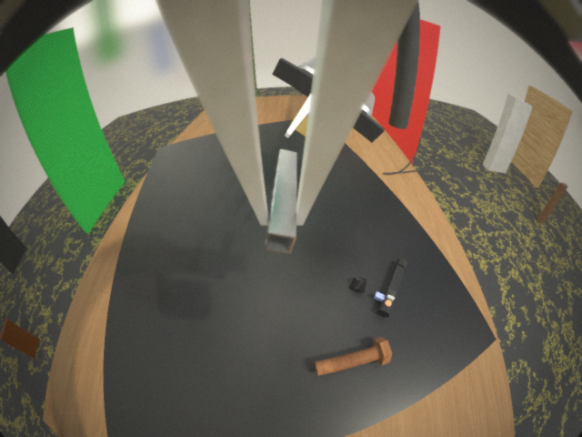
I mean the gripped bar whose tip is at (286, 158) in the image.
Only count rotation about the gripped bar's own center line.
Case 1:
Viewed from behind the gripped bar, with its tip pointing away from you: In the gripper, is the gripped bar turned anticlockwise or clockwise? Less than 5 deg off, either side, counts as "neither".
Clockwise
